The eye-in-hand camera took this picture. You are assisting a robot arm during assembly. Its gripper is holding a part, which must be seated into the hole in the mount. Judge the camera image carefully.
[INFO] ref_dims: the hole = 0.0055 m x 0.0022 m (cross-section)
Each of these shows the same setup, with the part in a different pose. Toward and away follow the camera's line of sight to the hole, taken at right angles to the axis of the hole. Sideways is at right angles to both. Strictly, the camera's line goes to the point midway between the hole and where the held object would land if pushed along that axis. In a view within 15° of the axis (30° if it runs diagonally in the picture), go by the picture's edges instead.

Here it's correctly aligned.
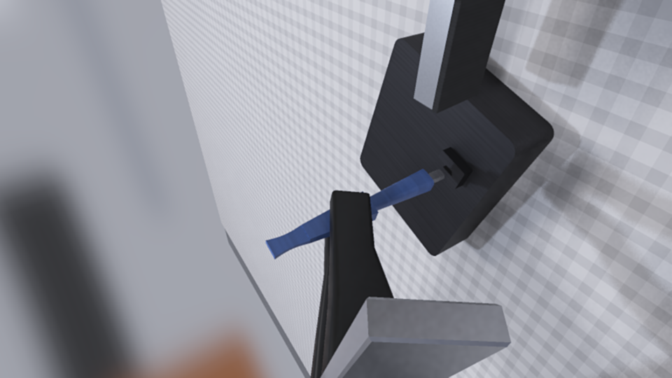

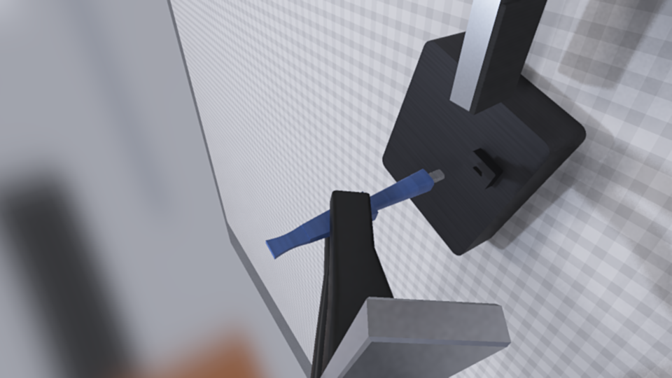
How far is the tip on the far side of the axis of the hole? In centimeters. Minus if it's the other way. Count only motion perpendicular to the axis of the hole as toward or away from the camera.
+0.3
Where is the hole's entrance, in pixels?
(478, 170)
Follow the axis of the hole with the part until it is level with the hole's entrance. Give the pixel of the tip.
(468, 161)
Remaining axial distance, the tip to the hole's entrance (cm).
1.6 cm

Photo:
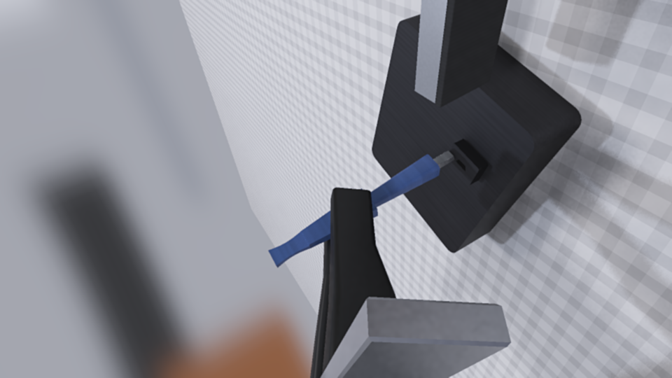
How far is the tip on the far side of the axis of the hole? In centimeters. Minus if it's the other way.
+0.2
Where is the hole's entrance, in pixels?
(461, 164)
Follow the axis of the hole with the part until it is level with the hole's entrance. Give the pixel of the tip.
(451, 154)
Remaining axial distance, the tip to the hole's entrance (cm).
0.0 cm

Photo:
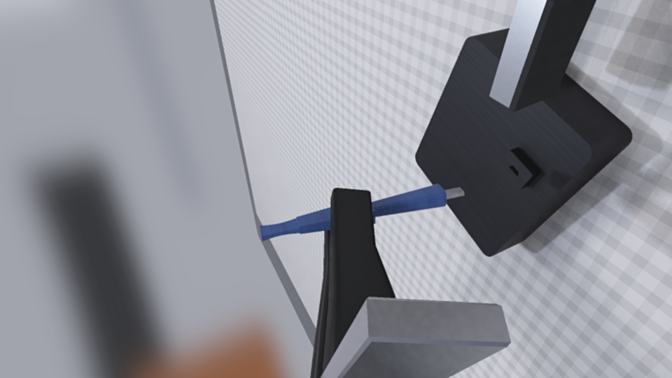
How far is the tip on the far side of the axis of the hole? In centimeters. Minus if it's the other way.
-0.1
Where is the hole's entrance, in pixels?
(514, 170)
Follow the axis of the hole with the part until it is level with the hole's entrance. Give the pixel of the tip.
(516, 169)
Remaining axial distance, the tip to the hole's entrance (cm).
2.9 cm

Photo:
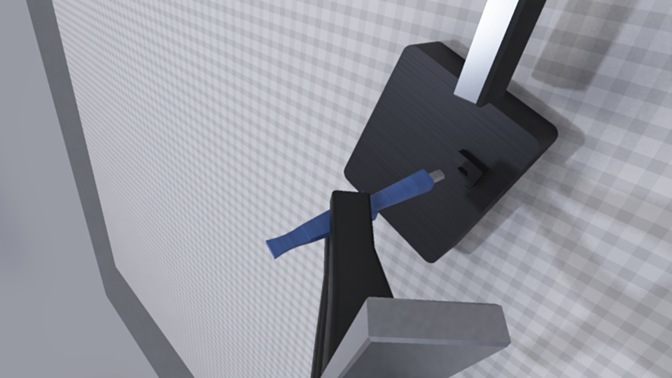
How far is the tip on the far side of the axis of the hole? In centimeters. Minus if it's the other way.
+0.1
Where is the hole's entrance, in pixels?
(463, 170)
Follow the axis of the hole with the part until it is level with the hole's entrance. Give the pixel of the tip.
(456, 164)
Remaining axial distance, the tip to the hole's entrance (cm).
1.2 cm
